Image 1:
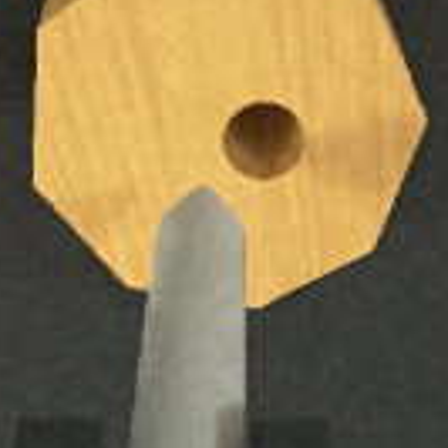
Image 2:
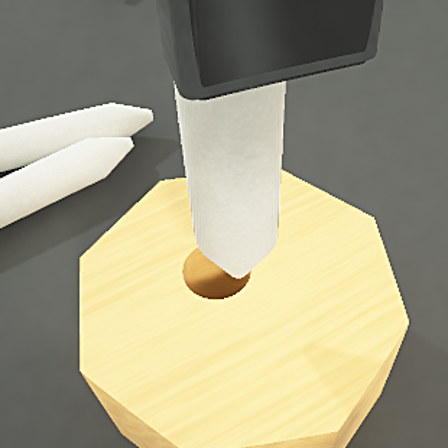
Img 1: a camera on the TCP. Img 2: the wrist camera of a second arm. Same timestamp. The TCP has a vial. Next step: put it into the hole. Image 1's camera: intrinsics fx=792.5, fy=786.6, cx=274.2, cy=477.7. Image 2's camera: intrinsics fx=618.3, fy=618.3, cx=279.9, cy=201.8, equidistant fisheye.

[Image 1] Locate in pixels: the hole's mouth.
(263, 142)
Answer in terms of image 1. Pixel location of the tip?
(203, 194)
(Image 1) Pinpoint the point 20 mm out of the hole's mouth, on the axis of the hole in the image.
(269, 198)
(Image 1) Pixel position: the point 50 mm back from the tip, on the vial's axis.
(191, 384)
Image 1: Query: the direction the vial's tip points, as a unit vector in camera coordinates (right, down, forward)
[-0.02, -0.78, 0.63]
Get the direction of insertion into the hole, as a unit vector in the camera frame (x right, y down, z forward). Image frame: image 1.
[-0.06, -0.78, 0.62]
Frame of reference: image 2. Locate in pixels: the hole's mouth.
(216, 269)
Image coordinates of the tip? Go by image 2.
(238, 269)
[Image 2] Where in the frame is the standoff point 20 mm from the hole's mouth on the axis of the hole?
(209, 216)
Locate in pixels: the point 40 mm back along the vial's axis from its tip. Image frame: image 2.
(231, 132)
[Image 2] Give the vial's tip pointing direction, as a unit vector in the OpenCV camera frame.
[-0.03, 0.60, 0.80]
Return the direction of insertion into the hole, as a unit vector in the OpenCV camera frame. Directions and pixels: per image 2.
[-0.01, 0.64, 0.77]
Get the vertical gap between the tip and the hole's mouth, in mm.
15.8 mm
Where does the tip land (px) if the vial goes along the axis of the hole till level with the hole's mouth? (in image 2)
(241, 308)
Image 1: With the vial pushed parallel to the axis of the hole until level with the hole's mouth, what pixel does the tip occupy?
(203, 150)
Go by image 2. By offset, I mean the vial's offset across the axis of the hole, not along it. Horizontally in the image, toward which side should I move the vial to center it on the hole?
The left.
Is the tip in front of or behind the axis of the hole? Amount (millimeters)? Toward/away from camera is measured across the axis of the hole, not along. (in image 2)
In front, 11.0 mm
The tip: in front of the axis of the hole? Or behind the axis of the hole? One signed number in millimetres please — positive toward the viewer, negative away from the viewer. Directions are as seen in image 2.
11.0
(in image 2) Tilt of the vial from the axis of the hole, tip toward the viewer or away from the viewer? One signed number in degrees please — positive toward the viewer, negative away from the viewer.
-2.4
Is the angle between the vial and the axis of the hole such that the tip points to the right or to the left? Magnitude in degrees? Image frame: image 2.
Left, 0.7°
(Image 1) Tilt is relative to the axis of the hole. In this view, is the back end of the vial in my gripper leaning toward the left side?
Yes
